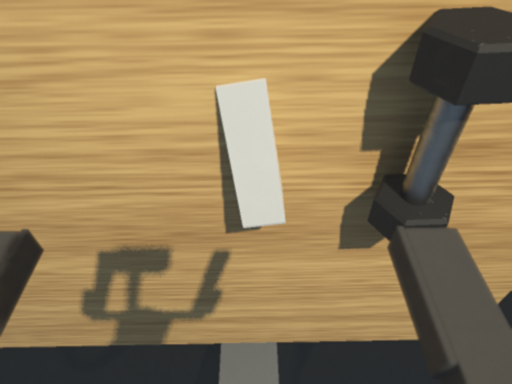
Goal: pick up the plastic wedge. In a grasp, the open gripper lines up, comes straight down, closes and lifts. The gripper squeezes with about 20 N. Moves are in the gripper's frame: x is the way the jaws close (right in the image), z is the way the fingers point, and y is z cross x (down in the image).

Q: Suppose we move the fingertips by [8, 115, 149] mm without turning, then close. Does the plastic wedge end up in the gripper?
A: Yes

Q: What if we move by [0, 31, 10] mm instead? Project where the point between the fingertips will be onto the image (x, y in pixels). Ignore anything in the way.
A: [224, 266]

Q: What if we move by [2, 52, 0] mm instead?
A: [231, 320]

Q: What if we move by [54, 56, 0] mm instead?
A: [364, 323]

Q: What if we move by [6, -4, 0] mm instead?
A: [237, 227]

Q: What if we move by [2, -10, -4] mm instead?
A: [217, 225]
